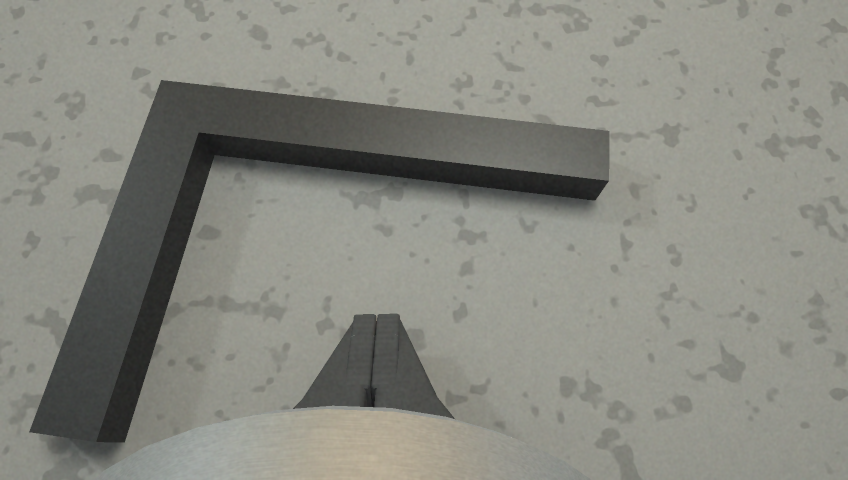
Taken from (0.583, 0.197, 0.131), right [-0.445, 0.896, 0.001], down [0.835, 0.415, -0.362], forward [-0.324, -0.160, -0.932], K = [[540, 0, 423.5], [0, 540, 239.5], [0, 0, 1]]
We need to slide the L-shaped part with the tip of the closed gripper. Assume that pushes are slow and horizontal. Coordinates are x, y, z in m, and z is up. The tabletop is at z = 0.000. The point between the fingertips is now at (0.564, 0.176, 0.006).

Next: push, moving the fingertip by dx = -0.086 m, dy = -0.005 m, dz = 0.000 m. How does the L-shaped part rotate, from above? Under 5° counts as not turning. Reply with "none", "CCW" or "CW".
CCW

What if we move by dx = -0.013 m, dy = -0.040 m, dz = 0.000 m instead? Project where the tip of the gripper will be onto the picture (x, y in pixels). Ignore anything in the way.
(263, 215)

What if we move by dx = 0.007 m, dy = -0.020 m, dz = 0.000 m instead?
(290, 319)
